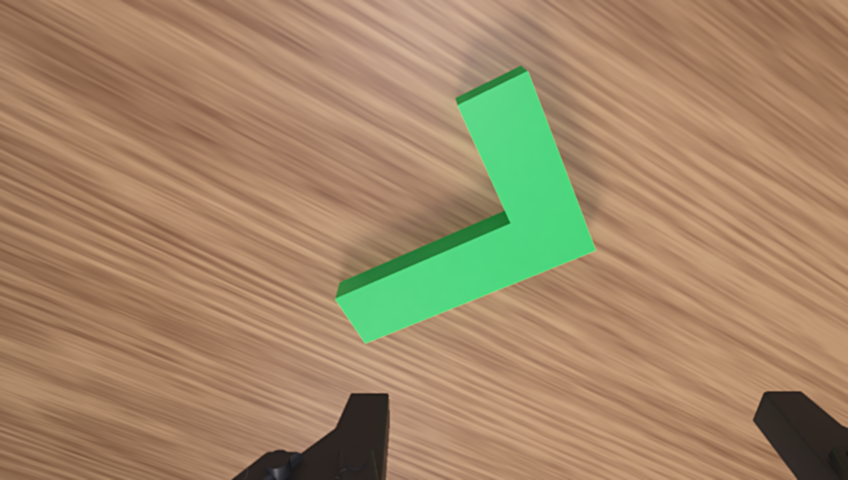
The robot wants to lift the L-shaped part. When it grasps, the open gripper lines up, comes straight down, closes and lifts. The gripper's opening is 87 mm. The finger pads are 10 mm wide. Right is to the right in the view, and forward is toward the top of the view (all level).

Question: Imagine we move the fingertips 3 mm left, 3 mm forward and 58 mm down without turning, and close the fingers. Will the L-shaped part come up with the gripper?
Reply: No.
